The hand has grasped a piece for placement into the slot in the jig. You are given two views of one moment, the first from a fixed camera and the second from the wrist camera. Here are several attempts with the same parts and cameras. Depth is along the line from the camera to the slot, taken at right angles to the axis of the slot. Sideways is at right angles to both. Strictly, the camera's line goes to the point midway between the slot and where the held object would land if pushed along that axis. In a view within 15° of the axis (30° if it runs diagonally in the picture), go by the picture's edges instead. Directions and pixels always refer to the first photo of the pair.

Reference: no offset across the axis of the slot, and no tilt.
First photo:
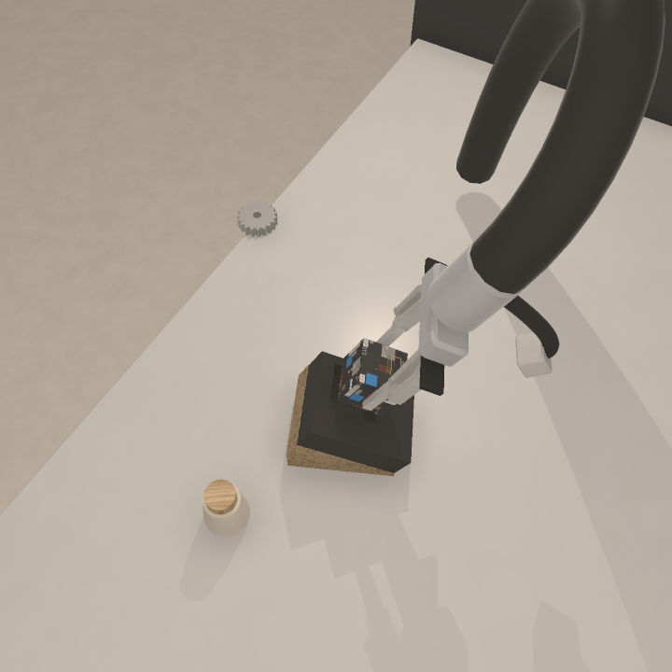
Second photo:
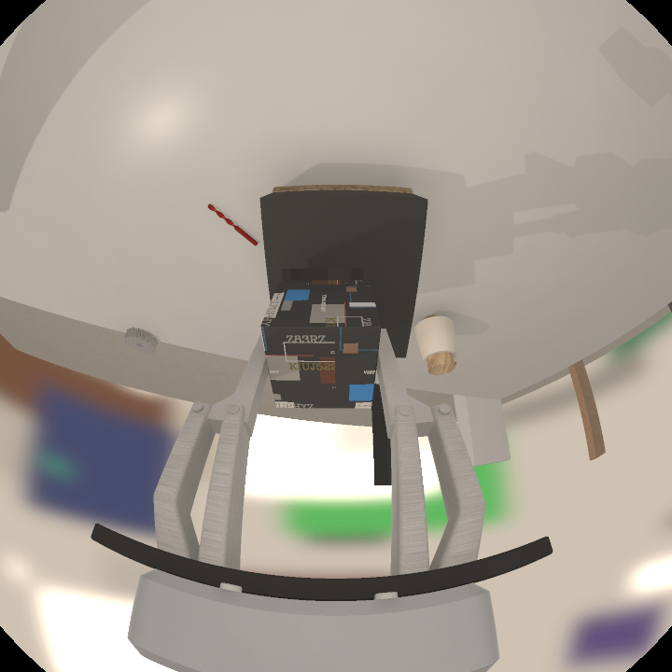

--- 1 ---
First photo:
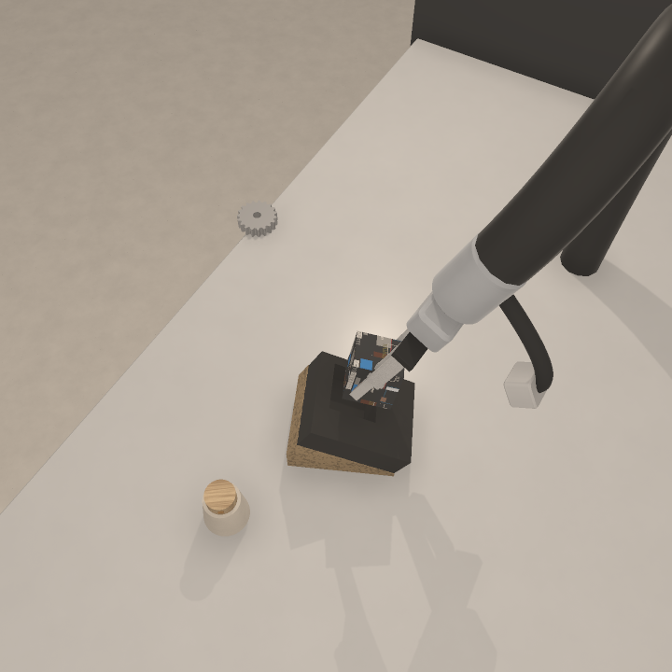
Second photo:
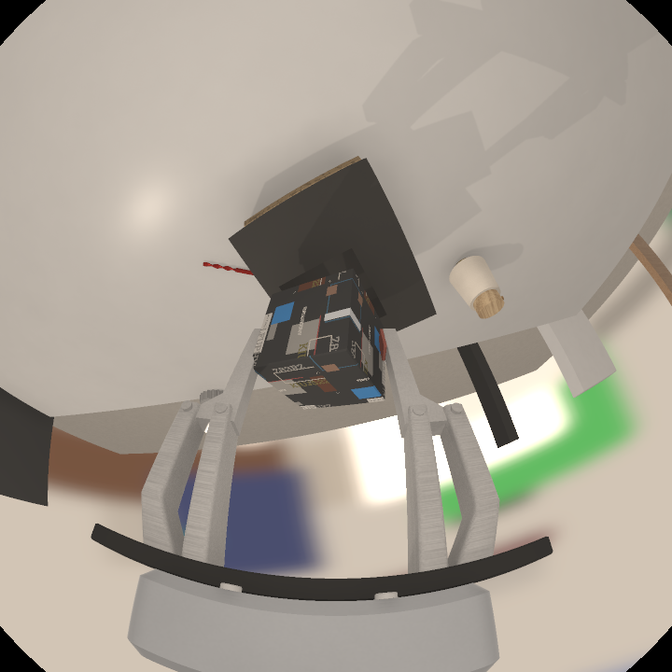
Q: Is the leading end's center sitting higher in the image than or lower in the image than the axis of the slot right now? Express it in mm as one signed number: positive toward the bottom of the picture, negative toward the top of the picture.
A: 3

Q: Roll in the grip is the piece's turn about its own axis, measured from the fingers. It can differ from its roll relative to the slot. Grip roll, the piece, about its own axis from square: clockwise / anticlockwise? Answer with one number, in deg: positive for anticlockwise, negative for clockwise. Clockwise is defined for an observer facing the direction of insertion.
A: 25.4

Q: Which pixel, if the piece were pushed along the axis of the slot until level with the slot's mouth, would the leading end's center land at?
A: [358, 394]

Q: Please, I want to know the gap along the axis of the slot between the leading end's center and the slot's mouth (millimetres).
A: 19 mm

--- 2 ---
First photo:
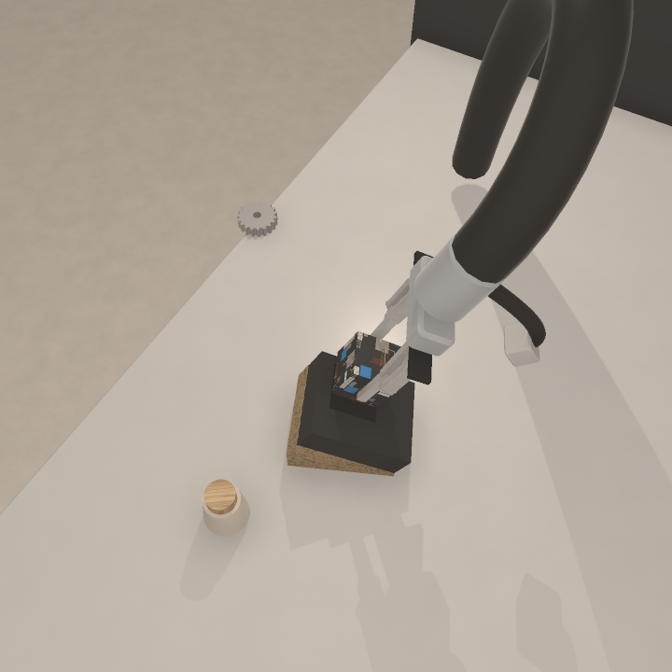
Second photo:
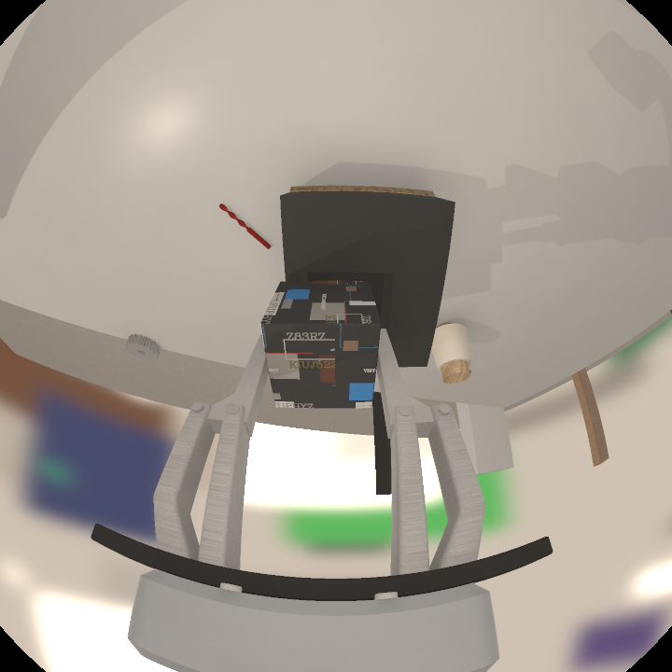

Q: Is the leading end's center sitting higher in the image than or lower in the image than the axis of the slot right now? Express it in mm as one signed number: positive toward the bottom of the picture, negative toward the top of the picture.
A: -9

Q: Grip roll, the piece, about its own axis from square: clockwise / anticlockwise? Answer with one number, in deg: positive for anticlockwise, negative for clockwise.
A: 0.0

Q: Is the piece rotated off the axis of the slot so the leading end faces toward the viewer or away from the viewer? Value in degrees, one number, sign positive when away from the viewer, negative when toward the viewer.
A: 0.0

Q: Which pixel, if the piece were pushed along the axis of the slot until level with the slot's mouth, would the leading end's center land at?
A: [354, 381]

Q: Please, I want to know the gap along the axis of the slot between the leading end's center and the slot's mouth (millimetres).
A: 4 mm

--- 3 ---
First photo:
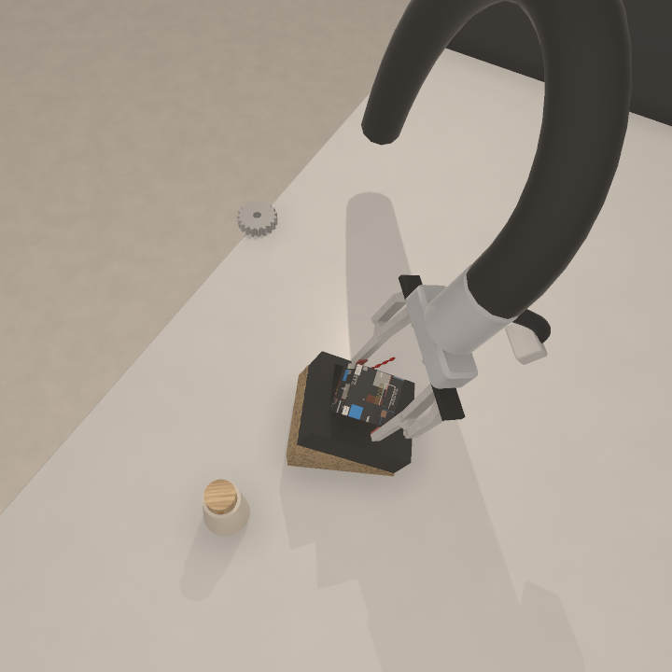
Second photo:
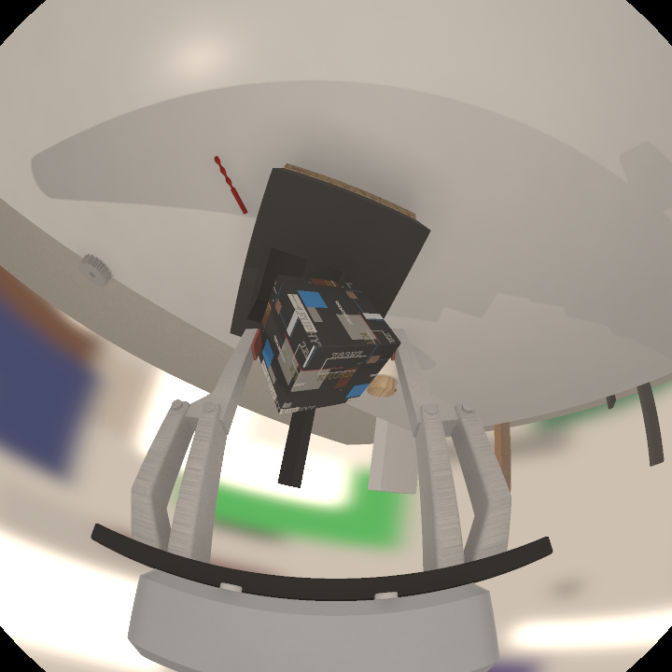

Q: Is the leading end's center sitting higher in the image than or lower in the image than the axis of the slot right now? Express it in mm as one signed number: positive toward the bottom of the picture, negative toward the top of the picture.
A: 4

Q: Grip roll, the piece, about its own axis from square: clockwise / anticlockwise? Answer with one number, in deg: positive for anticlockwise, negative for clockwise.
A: -26.3

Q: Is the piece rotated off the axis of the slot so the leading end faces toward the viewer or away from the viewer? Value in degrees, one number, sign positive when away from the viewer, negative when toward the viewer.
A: 26.8

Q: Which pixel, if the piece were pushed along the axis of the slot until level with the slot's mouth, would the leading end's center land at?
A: [353, 399]

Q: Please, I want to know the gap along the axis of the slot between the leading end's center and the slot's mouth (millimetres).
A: 13 mm

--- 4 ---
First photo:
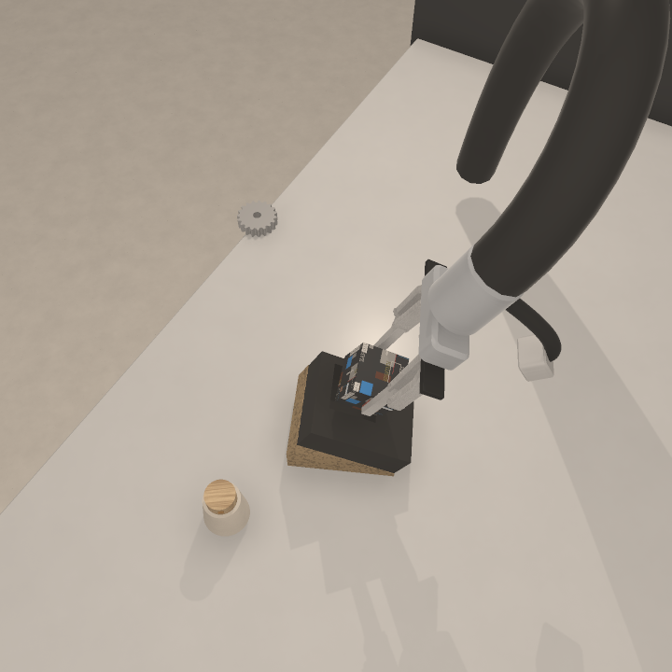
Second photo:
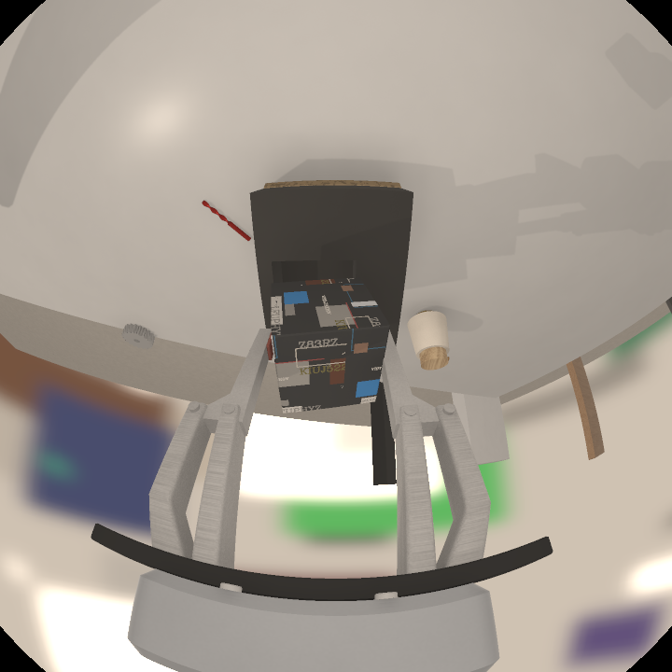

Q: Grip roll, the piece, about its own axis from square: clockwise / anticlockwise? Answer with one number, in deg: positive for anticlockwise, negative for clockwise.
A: -1.9

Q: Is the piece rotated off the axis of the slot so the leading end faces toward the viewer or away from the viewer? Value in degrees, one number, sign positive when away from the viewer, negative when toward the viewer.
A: 10.5

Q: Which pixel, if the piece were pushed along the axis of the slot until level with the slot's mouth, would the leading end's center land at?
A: [352, 394]

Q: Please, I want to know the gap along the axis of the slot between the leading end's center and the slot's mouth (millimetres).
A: 20 mm

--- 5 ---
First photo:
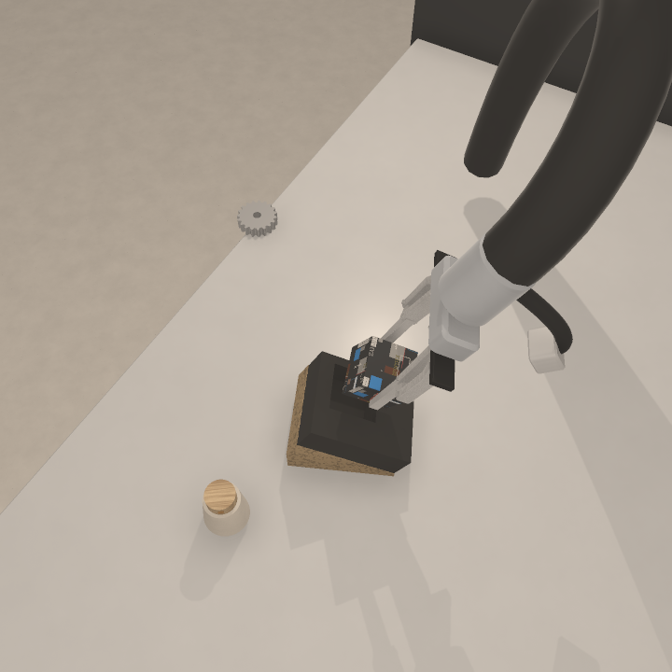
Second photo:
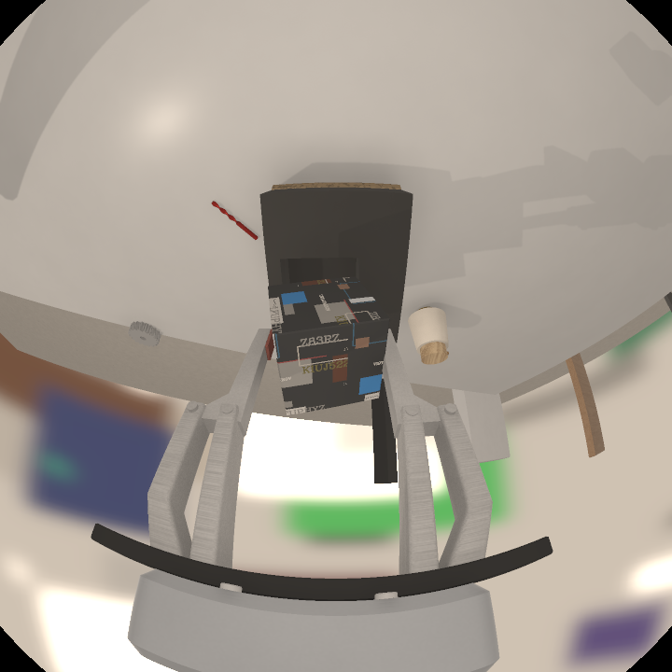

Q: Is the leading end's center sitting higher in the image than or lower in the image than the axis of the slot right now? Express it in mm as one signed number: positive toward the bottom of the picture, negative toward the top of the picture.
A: -2

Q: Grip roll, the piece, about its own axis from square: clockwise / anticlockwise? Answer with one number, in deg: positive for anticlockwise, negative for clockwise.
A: 0.0

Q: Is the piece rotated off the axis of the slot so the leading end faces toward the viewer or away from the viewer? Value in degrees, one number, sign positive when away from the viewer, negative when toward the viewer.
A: 11.9

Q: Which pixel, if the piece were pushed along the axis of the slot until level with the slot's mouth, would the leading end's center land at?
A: [354, 390]

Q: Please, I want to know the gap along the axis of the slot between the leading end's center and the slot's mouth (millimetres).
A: 31 mm
